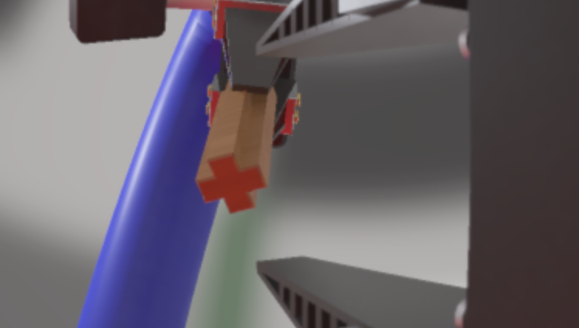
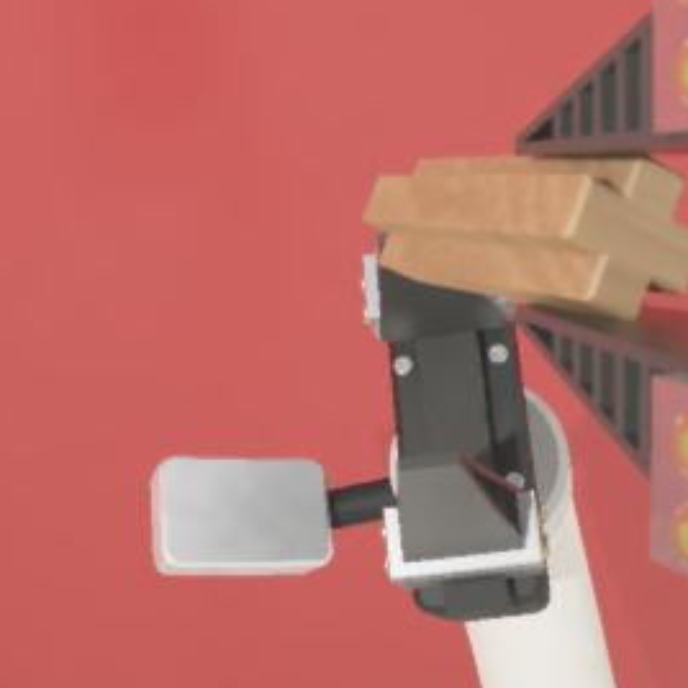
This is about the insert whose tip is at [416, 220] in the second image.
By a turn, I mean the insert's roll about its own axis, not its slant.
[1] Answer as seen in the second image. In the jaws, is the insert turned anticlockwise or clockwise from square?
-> clockwise

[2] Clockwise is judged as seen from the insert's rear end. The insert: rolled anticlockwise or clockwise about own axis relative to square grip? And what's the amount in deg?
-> clockwise, 24 deg

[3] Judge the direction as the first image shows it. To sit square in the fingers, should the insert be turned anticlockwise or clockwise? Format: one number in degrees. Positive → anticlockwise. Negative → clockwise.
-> -24

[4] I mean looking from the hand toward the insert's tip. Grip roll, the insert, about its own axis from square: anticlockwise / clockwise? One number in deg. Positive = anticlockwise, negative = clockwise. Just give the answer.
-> -24
